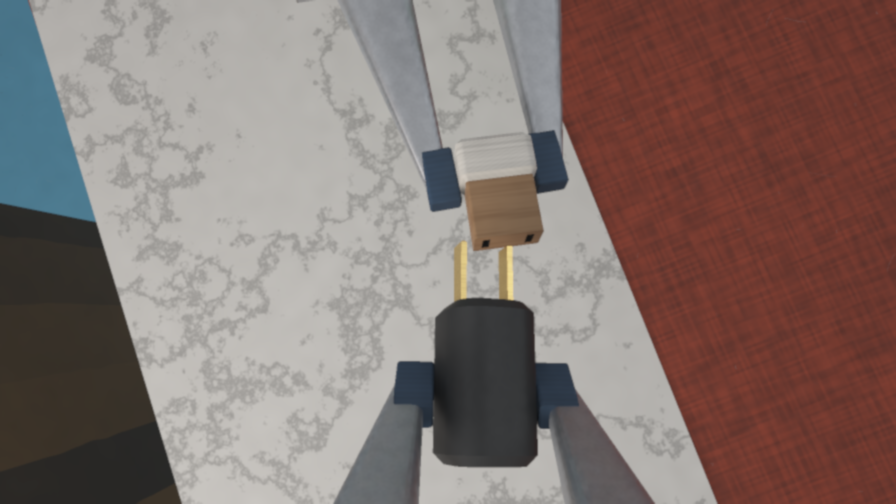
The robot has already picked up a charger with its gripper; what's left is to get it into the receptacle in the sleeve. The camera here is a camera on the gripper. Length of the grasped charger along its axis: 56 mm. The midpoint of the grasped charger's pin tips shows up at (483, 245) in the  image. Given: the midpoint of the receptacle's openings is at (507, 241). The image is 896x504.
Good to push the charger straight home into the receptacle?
Not yet. Swing the charger's back end 8° right, pivoting on its leading end. Twist it 16° counterclockwise, as seen from its back end. Shift the charger 6.9 mm right and 12.7 mm to the far side. Then slide it straight in.
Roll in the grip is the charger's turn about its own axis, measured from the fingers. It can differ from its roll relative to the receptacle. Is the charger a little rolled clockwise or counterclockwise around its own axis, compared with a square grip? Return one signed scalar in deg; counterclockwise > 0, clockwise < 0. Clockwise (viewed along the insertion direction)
-16
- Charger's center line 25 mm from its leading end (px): (483, 339)
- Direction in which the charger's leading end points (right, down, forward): [0.01, -0.96, 0.28]
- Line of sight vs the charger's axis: 73°
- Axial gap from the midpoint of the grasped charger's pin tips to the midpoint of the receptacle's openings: 4.1 mm
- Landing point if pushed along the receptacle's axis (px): (480, 231)
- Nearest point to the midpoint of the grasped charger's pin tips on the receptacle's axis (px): (509, 254)
